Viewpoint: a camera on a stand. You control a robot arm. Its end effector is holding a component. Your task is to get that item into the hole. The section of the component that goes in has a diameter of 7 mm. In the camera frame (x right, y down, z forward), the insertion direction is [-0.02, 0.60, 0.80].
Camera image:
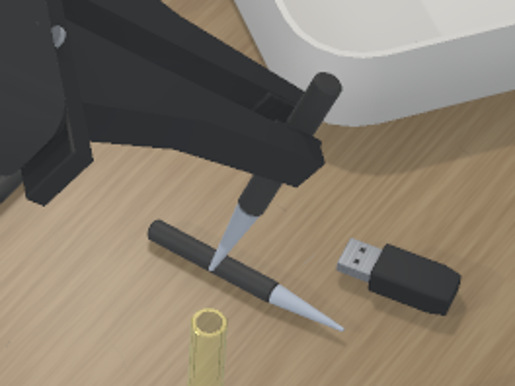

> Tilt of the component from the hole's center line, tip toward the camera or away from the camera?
toward
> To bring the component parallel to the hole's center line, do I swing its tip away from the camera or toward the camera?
away
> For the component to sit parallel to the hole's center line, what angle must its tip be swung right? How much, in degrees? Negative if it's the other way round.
21
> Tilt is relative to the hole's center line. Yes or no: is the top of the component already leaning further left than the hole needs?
no
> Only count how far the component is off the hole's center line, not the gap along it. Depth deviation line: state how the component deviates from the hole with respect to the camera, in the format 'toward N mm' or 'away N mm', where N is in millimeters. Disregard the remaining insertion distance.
away 1.4 mm
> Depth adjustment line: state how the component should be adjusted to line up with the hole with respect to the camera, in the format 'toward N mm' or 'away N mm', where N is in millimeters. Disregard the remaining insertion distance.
toward 1.4 mm
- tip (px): (211, 269)
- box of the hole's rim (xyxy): [195, 311, 222, 333]
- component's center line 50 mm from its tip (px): (287, 147)
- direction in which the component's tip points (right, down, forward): [-0.38, 0.61, 0.70]
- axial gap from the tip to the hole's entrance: 22.5 mm
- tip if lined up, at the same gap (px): (212, 273)
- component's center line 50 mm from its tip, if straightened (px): (218, 148)
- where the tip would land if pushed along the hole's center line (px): (208, 318)
